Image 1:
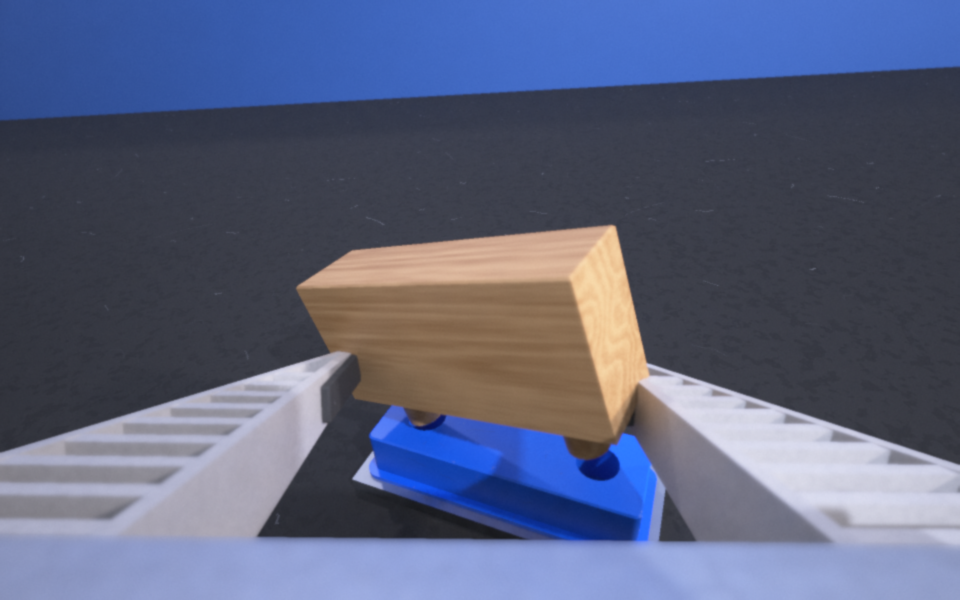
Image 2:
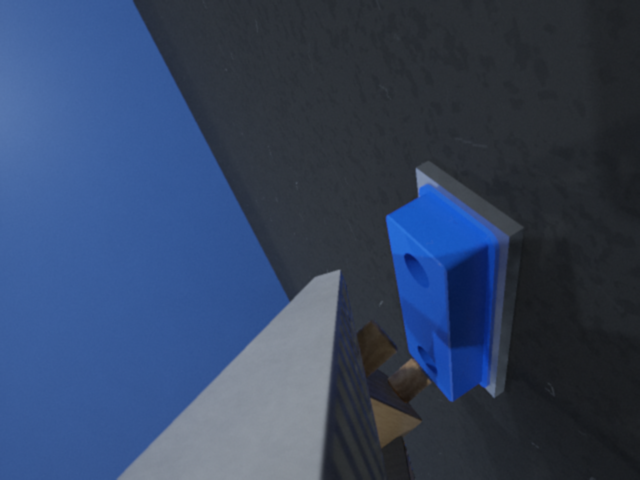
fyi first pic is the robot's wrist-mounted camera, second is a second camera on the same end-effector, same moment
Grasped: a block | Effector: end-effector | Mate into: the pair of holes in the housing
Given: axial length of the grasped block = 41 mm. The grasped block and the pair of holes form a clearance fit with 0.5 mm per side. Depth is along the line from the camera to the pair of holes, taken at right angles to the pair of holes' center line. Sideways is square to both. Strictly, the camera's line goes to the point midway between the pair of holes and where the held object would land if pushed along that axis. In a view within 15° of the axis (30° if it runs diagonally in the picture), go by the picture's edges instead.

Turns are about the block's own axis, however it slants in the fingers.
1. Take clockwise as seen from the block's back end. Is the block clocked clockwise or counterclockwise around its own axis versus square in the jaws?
Clockwise
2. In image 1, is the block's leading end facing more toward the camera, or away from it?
Away
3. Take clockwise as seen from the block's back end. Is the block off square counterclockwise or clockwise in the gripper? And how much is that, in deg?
33 deg clockwise
